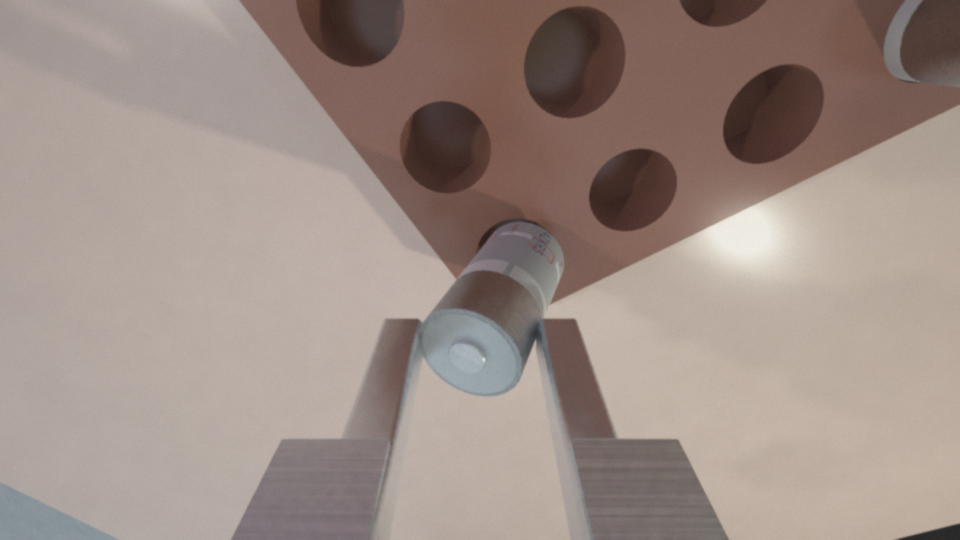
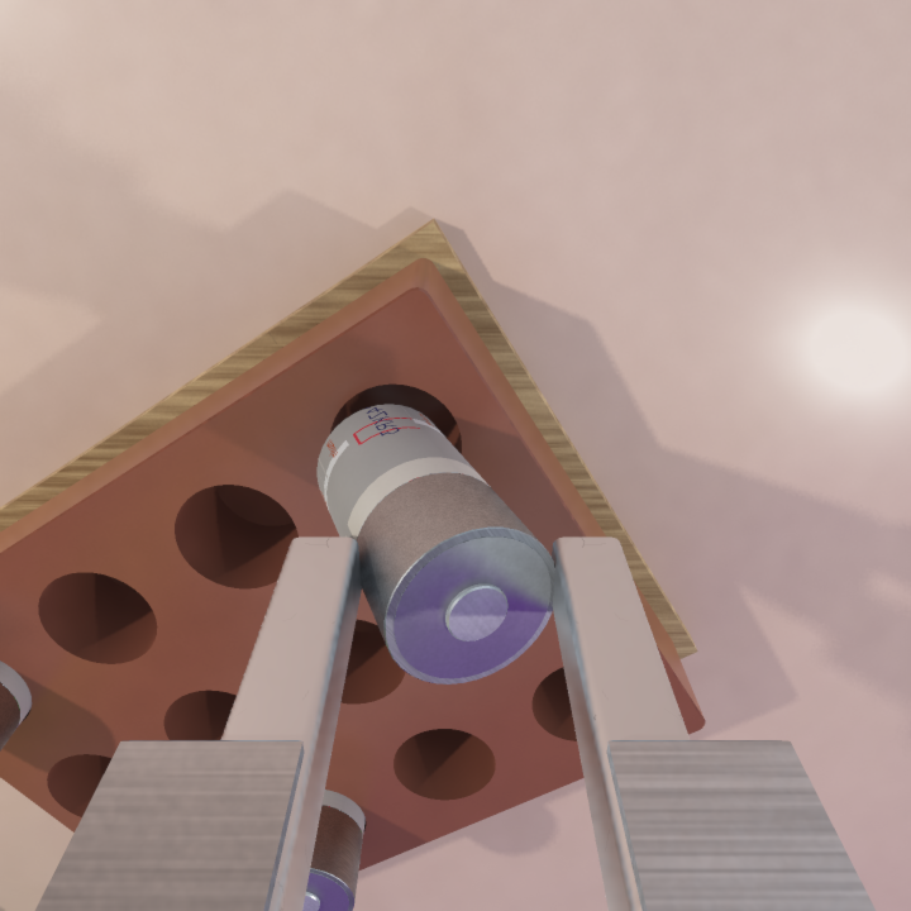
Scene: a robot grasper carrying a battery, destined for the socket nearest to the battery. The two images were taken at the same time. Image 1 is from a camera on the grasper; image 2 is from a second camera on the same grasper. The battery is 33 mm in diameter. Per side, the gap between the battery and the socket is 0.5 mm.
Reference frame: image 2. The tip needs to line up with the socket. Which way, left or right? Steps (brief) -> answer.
Tip at [382, 465], socket at [395, 446]
Gap along the axis ≈ 6.9 mm
Pushed straight in, it lands at [385, 453]
Its miss has a component of 9.0 px left
Scale that way ≈ 3.89 px/mm
Offset = 9.0 / 3.89 = 2.3 mm
=> Right
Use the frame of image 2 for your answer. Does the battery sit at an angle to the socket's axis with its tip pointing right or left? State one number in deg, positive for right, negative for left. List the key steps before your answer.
Tip at [382, 465]
50 mm back along its center line: [453, 576]
If it were straight, that would be at [357, 589]
The difference has a component of 92.2 px right
At about 5.35 px/mm, that's 92.2 / 5.35 = 17.2 mm
Its rear end leans asin(17.2 / 50) = 20° that way, so its tip points left
=> -20
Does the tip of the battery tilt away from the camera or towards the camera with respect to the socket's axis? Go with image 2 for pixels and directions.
Away
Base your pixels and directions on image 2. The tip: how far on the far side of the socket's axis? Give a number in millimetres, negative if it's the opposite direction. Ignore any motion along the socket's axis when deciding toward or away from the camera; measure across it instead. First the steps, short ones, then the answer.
Image 2: tip at [382, 465], socket at [395, 446]
Image 1: tip at [524, 258], socket at [515, 255]
Let g be the gap along the axis, d the offset away from image 2's camera, and s the offset to the right in image 2
s ≈ -2.3 mm
In image 2 it looks 5.4 mm out along the axis: 0.44 g + 0.9 d + 0.01 s = 5.4
In image 1 it looks 2.0 mm out along the axis: 0.49 g - 0.81 d - 0.33 s = 2.0
Solving: g = 6.9 mm, d = 2.6 mm
=> 2.6
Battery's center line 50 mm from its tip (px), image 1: [481, 332]
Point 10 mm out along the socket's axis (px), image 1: [517, 266]
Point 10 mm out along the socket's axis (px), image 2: [392, 464]
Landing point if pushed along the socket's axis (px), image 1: [522, 250]
